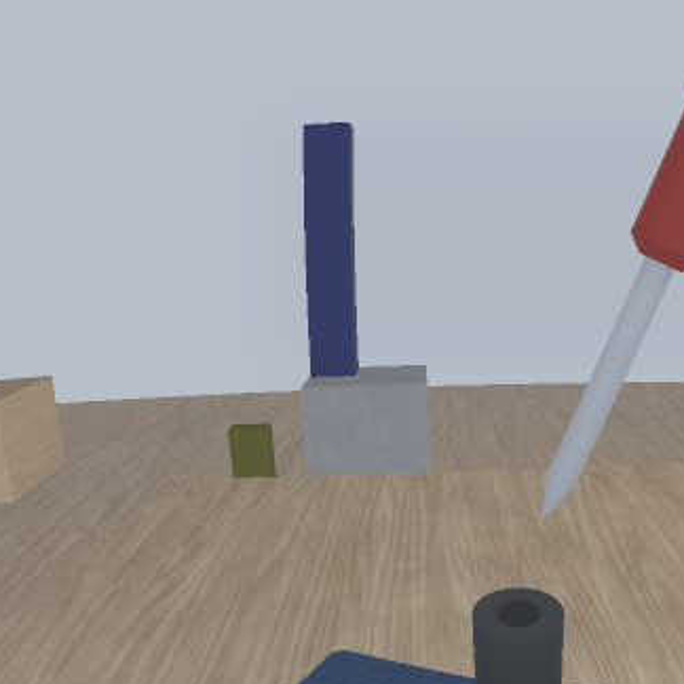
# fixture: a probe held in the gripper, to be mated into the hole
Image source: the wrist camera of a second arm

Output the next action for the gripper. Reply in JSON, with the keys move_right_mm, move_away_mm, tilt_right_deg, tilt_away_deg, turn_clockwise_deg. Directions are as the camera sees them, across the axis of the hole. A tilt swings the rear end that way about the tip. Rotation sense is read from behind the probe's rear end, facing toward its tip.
{"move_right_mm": -3.2, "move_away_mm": -9.3, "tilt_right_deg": -23, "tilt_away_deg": -4, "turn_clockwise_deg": 0}
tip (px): (543, 516)
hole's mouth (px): (518, 613)
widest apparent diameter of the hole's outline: 46 px
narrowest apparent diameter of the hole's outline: 27 px
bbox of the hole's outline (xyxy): [494, 599, 541, 626]
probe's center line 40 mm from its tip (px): (670, 239)
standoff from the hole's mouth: 9.3 mm
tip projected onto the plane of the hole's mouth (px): (542, 574)
